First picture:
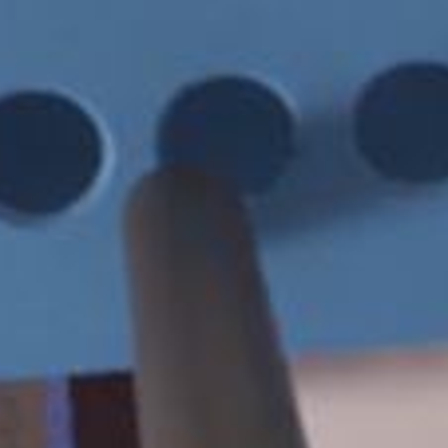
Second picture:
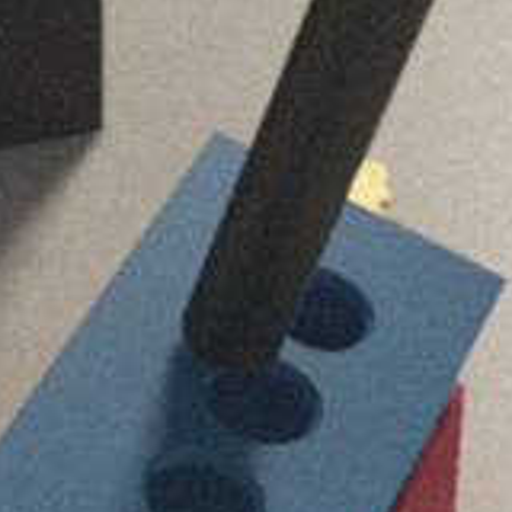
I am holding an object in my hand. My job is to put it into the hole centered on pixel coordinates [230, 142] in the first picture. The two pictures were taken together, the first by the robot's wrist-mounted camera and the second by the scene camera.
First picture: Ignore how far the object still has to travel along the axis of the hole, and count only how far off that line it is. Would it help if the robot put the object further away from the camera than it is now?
No
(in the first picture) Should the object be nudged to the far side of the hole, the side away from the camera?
No
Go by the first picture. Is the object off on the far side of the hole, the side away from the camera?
Yes
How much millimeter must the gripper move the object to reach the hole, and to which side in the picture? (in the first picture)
6 mm to the right
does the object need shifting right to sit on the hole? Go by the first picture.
yes
